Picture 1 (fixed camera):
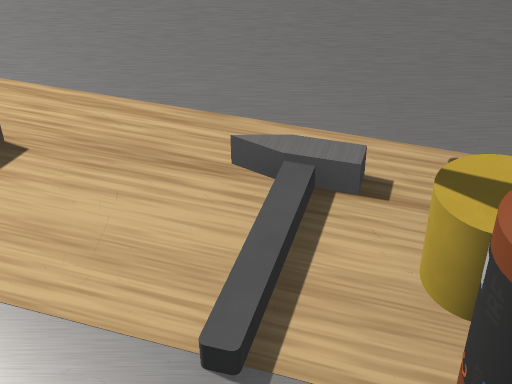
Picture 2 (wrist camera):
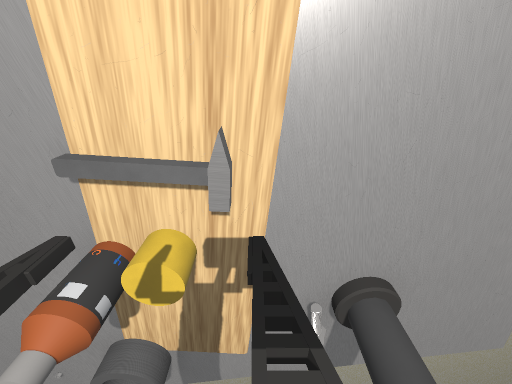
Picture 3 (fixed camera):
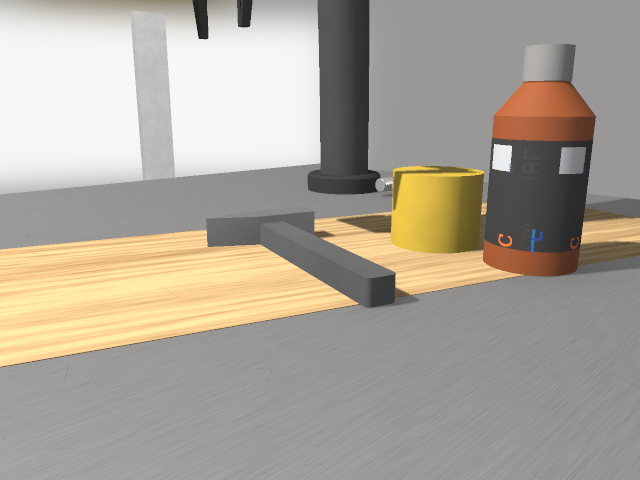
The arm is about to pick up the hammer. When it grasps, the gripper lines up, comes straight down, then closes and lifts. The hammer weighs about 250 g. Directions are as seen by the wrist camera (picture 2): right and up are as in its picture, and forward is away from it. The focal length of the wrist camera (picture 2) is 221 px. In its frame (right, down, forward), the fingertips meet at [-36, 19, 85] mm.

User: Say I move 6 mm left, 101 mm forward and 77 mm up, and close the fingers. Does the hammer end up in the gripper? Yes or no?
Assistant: No
